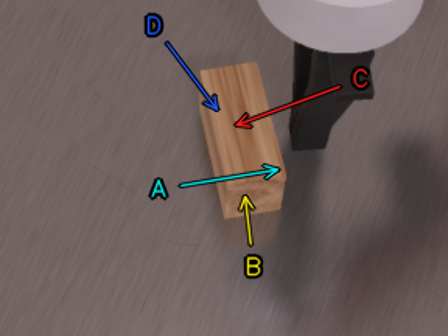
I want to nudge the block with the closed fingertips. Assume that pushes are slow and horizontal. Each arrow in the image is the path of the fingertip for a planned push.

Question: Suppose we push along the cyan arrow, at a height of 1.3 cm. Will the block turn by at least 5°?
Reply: Yes.
